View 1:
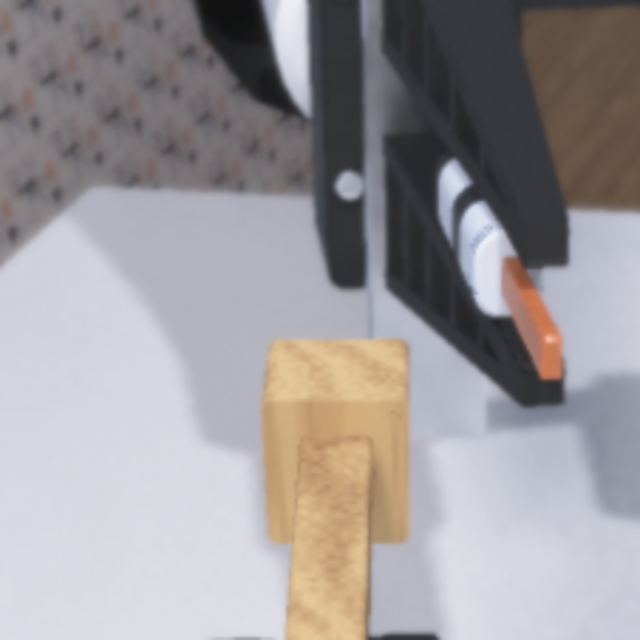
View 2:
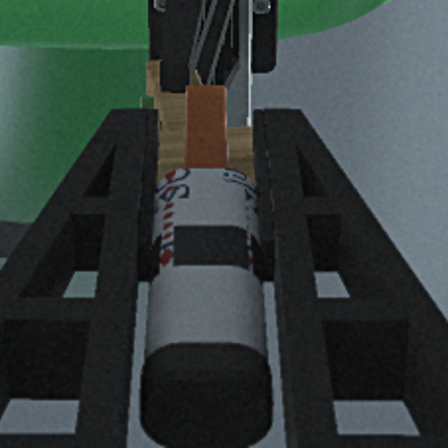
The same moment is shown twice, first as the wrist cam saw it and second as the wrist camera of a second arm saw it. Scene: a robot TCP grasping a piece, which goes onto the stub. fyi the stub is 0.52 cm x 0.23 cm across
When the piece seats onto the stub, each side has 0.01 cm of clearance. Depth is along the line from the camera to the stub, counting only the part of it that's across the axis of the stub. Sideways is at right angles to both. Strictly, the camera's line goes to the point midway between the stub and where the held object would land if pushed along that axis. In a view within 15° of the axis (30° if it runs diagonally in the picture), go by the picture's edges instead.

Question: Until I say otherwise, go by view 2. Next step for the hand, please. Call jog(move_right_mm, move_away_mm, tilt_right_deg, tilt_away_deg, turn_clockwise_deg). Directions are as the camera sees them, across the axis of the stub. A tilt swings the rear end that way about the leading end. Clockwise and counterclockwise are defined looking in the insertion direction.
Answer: jog(-0.9, -24.0, 8, -7, 0)
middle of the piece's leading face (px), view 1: [340, 408]
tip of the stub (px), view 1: [553, 359]
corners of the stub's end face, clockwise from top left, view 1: [547, 342], [559, 341], [558, 377], [546, 377]
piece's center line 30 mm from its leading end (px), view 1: [330, 598]
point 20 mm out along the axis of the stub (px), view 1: [594, 441]
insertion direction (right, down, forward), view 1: [-0.07, -0.43, 0.90]
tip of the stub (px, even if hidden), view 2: [205, 91]
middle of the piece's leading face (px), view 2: [213, 202]
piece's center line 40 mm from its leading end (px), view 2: [179, 105]
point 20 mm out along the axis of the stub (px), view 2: [205, 27]
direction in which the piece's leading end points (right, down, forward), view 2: [0.13, 0.25, -0.96]
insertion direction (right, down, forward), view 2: [-0.01, 0.38, -0.93]
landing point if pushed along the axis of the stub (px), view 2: [213, 246]
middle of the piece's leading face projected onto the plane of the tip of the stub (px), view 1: [330, 365]

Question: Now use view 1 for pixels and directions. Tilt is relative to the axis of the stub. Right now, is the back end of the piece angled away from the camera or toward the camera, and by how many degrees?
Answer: Away from the camera, 6 degrees

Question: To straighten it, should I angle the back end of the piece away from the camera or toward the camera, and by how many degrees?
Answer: Toward the camera, 6 degrees
